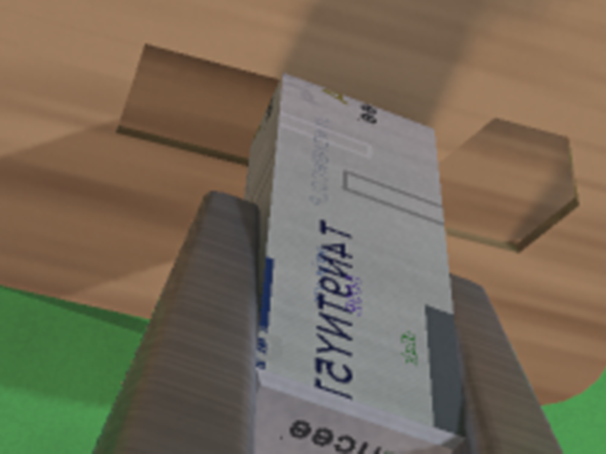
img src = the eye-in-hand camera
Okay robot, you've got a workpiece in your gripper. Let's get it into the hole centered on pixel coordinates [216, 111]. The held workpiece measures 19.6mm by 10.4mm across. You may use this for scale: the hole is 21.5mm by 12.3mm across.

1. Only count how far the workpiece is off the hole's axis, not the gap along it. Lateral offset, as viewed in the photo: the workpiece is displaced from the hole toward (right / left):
Right

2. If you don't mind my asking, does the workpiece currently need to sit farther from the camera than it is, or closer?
closer

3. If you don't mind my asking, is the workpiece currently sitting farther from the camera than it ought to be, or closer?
farther

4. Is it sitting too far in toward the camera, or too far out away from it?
Too far out away from it

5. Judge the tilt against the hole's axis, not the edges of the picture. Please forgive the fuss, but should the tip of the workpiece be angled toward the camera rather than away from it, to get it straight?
No

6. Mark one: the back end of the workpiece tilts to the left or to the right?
left

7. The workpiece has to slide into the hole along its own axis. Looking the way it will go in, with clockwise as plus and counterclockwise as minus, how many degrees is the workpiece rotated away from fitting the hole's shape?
+4°

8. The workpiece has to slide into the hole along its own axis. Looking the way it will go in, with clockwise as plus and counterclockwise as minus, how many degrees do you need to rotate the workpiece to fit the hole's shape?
-4°

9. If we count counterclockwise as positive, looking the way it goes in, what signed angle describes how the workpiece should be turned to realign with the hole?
4°
